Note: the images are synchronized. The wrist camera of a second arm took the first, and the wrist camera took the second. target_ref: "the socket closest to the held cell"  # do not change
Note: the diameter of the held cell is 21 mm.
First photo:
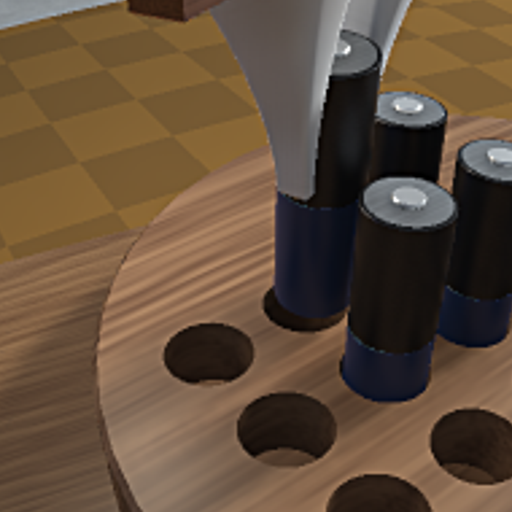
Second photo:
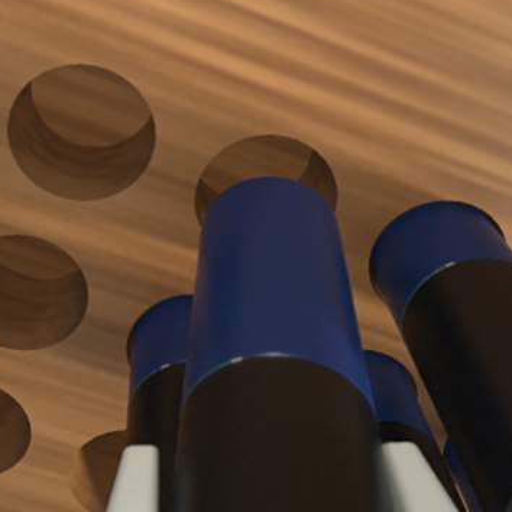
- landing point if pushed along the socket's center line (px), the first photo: (313, 307)
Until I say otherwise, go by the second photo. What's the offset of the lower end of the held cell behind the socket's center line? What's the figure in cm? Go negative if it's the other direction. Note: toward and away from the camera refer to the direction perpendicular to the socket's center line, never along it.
0.24
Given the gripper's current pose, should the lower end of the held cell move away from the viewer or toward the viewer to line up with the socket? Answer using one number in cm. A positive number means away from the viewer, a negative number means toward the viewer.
-0.24
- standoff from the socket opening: 0.63 cm
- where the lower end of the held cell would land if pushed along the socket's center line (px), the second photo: (264, 214)
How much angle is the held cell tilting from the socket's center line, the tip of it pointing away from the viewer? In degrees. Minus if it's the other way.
-2
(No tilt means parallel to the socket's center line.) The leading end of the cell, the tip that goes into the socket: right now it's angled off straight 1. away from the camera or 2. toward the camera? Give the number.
2
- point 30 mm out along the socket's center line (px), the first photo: (309, 209)
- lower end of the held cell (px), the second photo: (269, 235)
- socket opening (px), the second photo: (265, 200)
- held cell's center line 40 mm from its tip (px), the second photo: (278, 459)
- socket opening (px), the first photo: (305, 303)
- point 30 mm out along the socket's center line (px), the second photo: (297, 318)
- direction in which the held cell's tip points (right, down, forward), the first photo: [-0.03, 0.63, 0.77]
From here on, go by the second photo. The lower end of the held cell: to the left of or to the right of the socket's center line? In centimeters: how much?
left, 0.09 cm
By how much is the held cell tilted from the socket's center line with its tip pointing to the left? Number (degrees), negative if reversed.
-7
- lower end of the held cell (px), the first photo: (314, 289)
